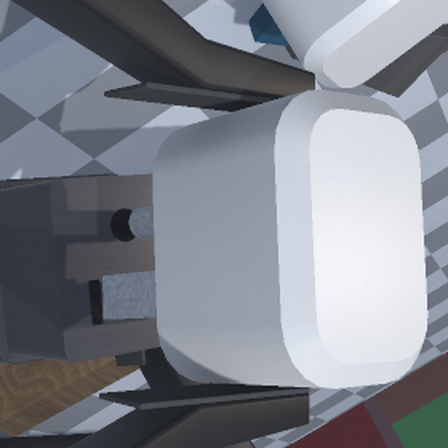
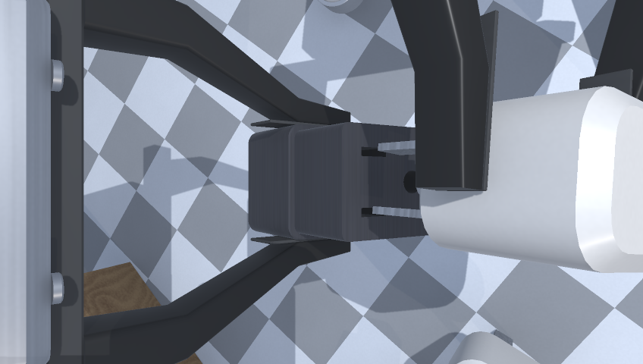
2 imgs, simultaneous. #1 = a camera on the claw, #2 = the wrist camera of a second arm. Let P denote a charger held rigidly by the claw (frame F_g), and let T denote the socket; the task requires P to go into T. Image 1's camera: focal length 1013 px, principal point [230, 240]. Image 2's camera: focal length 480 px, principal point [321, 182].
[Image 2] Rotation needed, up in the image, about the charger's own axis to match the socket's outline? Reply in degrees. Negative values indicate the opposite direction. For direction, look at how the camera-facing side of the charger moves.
-6
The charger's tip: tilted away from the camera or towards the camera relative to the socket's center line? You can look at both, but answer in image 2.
towards
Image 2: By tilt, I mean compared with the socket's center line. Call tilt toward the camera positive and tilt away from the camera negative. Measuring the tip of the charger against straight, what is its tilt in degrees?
+3°
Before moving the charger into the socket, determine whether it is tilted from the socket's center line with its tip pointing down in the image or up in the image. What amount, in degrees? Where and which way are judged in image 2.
up, 1°
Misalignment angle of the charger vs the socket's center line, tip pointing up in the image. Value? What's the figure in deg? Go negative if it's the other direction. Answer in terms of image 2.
1
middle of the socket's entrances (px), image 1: [128, 263]
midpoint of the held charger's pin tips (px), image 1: [141, 262]
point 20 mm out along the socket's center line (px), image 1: [207, 261]
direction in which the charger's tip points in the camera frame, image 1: [-0.62, 0.08, 0.78]
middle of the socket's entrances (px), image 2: [392, 181]
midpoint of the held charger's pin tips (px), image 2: [403, 182]
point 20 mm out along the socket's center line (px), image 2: [465, 181]
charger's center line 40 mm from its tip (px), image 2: [604, 186]
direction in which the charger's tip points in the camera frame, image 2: [-0.58, -0.01, 0.81]
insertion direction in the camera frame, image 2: [-0.55, 0.00, 0.84]
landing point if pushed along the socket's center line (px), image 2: [392, 182]
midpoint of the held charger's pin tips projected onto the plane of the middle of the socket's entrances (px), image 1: [129, 263]
